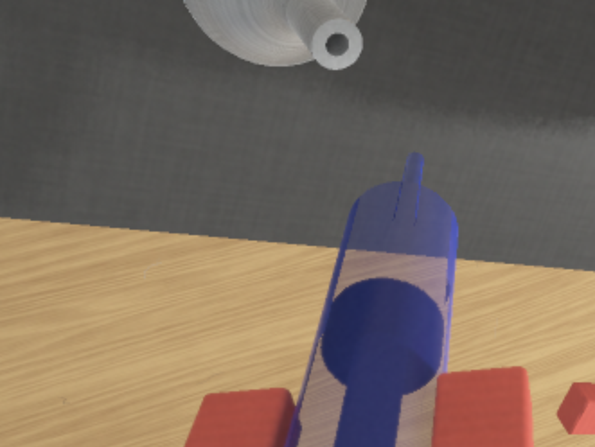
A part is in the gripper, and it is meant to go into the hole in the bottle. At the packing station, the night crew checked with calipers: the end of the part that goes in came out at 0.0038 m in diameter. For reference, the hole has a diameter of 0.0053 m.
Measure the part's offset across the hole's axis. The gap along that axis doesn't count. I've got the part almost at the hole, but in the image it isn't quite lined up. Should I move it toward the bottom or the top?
top
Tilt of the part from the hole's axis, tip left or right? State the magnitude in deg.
26° right
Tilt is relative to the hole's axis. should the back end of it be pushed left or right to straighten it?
right
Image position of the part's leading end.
(415, 159)
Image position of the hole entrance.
(337, 44)
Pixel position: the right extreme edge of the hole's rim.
(348, 42)
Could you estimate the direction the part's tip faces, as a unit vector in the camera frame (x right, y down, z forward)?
[0.00, -0.57, 0.82]
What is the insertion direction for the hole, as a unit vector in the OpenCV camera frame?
[-0.43, -0.54, 0.72]
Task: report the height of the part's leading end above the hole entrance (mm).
48.6
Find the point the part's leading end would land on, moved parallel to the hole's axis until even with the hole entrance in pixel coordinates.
(336, 61)
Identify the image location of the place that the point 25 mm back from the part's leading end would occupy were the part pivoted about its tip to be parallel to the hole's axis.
(470, 228)
